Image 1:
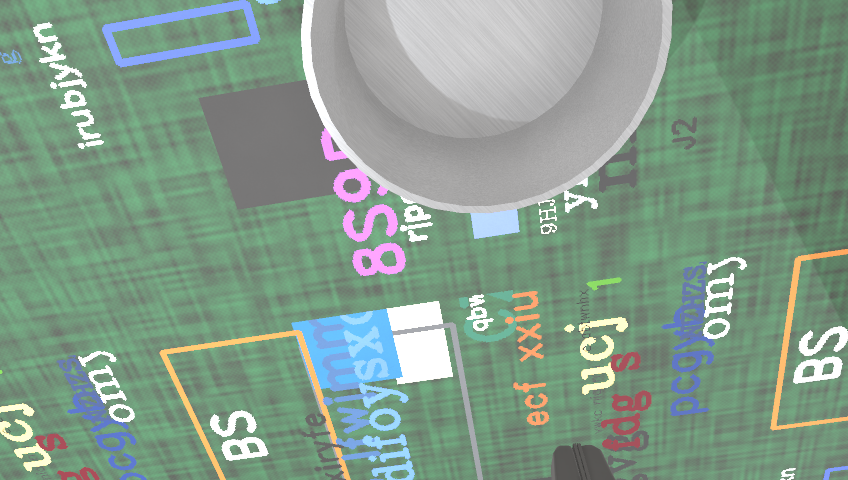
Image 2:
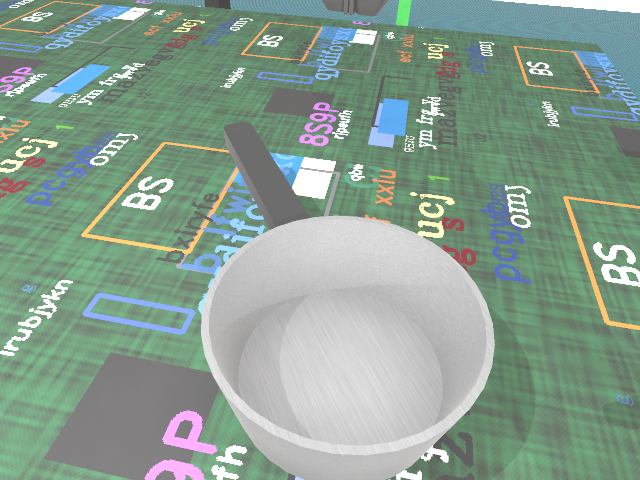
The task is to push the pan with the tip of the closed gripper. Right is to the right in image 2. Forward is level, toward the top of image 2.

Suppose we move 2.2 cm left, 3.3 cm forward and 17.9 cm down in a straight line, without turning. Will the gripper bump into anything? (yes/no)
no
